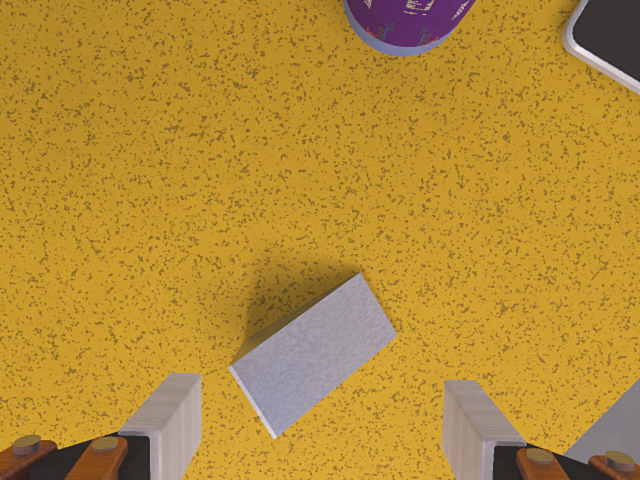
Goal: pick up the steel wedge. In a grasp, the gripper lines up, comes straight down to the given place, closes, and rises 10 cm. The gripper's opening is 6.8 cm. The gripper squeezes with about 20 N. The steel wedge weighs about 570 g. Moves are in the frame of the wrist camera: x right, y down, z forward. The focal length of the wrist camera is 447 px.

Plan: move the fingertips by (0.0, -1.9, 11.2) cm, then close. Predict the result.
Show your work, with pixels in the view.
Open fingertips: (257, 294) and (385, 297)
Their height above the table: 1.3 cm
Way in: clear.
The fingers overlap it by 0.9 cm from their tips.
They meet a corner or a slope.
That's too steep for friction to hold.
Answer: It slips out of the fingers as they lift.

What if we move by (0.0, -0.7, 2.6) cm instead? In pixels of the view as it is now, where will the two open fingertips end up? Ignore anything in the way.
(222, 358) and (421, 363)

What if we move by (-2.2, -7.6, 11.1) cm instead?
(215, 186) and (343, 189)

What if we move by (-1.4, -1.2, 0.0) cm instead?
(151, 364) and (391, 370)

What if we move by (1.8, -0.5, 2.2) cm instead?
(271, 368) and (477, 374)
